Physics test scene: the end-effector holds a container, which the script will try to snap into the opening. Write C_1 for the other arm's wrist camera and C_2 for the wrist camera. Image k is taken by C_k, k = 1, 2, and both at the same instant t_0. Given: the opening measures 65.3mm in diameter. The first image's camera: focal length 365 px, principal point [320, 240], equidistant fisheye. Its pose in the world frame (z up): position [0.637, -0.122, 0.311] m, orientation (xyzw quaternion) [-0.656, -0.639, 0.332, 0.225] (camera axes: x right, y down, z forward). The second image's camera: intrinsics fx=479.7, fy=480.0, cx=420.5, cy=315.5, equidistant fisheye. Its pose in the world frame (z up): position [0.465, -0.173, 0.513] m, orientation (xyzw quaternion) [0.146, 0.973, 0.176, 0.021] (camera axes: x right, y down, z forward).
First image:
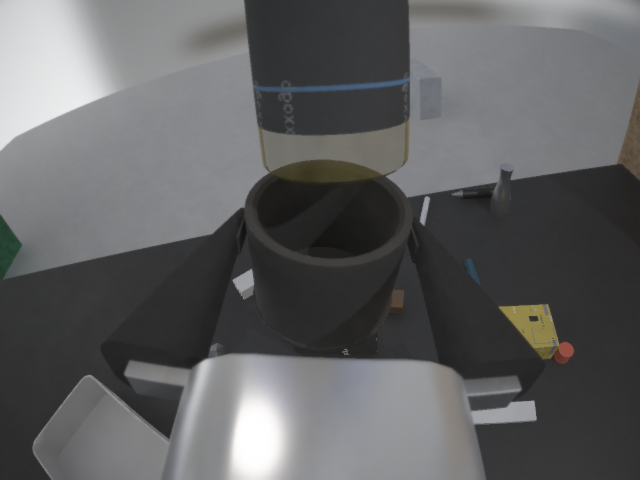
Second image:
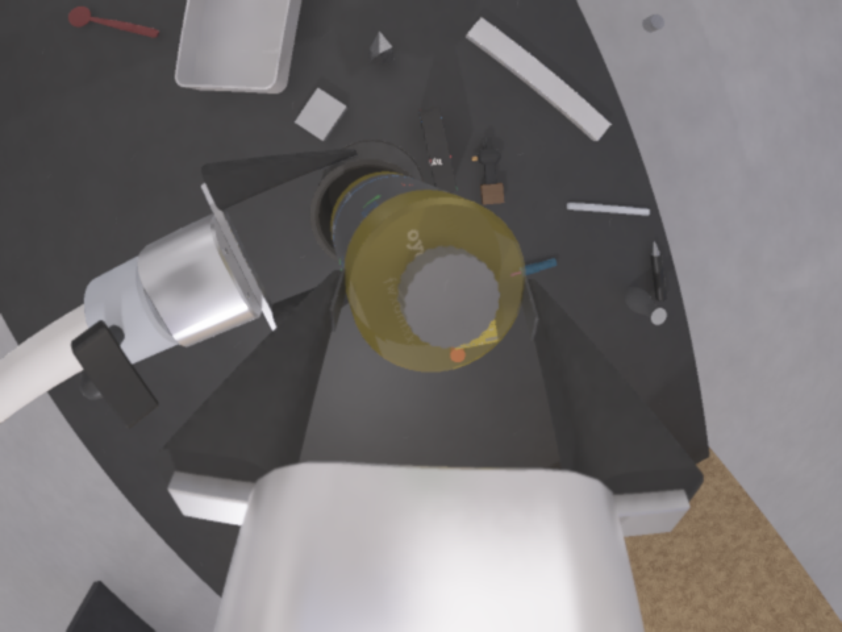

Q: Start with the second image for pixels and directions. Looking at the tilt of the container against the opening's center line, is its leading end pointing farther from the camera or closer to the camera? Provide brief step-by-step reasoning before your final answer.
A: Leading end at [384, 224]
50 mm back along its center line: [399, 242]
If it were straight, that would be at [383, 258]
The difference has a component of 16.3 px closer to the camera
At about 1.83 px/mm, that's 16.3 / 1.83 = 8.9 mm
Its tail end leans asin(8.9 / 50) = 10° that way, so its leading end points farther from the camera
Final answer: farther
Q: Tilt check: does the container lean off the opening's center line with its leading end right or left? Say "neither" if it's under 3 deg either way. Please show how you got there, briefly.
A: Leading end at [384, 224]
50 mm back along its center line: [399, 242]
If it were straight, that would be at [383, 258]
The difference has a component of 14.7 px right
At about 1.99 px/mm, that's 14.7 / 1.99 = 7.4 mm
Its tail end leans asin(7.4 / 50) = 9° that way, so its leading end points left
Final answer: left
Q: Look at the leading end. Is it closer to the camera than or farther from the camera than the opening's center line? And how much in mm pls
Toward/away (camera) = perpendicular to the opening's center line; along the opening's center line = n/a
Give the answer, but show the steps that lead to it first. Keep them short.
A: The second image: leading end at [384, 224], opening at [369, 217]
The first image: leading end at [335, 158], opening at [329, 202]
Let g be the gap along the axis, d the offset away from the second image's camera, and s the offset to the right in the second image
s ≈ 9.4 mm
In the second image it looks 3.5 mm out along the axis: 0.33 g + 0.94 d - 0.04 s = 3.5
In the first image it looks 19.9 mm out along the axis: 0.79 g - 0.21 d + 0.57 s = 19.9
Solving: g = 17.8 mm, d = -2.1 mm
Final answer: 2.1 mm closer
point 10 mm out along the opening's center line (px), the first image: [330, 184]
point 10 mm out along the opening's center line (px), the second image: [368, 222]
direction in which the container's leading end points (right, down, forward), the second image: [-0.23, -0.35, 0.91]
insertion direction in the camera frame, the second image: [-0.07, -0.51, 0.86]
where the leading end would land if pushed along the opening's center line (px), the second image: [384, 215]
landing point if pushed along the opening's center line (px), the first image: [333, 190]
